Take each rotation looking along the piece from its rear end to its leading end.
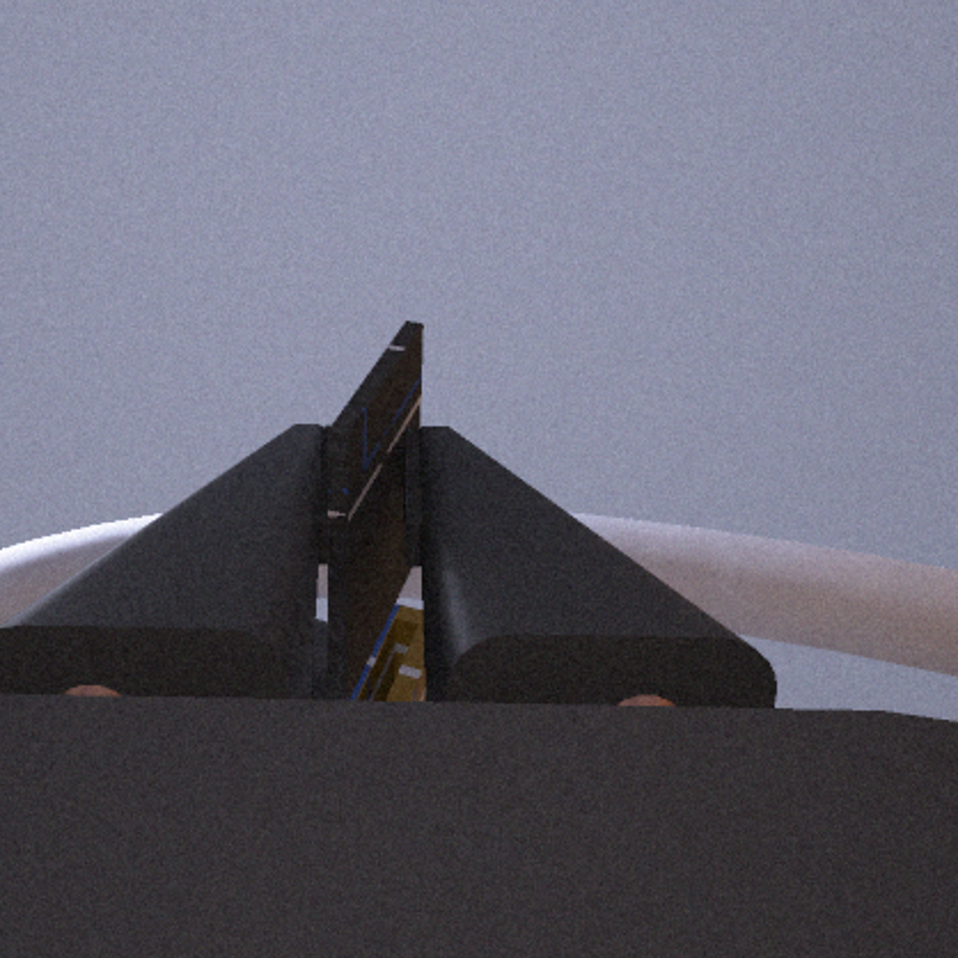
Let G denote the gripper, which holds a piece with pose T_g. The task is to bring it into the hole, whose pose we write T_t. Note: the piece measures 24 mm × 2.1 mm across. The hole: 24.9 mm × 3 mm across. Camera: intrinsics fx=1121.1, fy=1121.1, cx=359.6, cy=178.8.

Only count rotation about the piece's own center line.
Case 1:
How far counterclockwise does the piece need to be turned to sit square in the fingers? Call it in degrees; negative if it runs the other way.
19
